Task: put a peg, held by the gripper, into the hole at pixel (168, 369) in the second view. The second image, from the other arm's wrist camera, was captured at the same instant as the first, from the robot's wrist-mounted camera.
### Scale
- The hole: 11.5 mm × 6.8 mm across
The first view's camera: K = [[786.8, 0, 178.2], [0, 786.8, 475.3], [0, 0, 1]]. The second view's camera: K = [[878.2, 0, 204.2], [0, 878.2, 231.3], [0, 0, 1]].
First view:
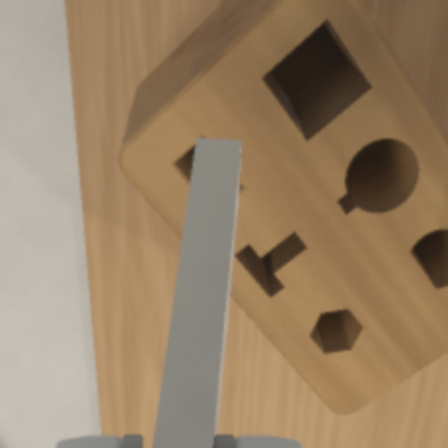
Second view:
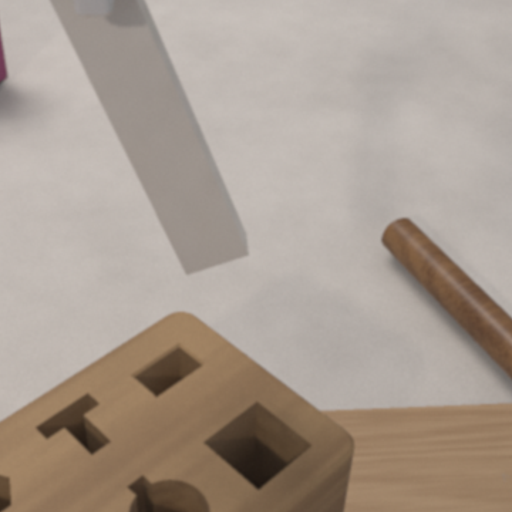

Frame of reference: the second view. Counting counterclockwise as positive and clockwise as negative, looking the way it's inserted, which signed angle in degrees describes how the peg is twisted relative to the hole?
-41°

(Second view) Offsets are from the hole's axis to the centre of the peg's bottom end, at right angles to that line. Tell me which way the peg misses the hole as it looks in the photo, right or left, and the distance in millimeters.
Right, 9 millimeters

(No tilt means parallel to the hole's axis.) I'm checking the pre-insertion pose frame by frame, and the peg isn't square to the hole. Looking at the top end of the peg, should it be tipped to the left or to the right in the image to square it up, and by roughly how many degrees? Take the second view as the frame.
To the right, about 21°

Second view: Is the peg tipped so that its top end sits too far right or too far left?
left

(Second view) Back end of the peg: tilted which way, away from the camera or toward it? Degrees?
Away from the camera, 5°

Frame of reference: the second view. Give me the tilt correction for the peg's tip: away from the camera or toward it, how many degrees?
Away from the camera, 5°

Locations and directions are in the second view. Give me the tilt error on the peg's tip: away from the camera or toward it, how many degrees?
Toward the camera, 5°
